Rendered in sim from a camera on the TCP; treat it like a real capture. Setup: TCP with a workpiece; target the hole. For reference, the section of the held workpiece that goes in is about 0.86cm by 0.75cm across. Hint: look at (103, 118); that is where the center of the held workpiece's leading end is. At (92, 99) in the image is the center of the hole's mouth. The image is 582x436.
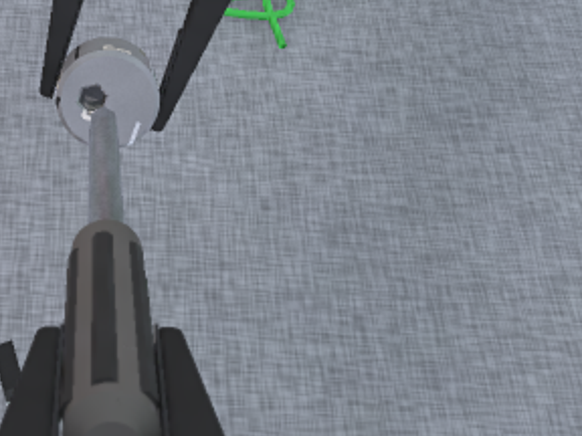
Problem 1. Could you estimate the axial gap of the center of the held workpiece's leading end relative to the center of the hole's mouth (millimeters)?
17 mm
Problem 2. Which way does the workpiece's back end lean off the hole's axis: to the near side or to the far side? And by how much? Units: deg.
0°
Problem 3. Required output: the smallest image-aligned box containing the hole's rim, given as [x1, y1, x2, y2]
[79, 86, 106, 112]
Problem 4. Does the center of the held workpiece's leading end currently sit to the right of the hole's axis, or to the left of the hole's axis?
Right
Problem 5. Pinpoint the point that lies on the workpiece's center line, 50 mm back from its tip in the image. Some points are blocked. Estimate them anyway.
(105, 187)
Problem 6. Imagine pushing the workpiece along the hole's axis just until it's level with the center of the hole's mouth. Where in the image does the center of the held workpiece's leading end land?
(102, 100)
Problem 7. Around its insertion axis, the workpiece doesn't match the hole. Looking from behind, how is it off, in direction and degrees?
Counter-clockwise by 18°
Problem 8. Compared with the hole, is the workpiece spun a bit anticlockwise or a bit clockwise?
anticlockwise
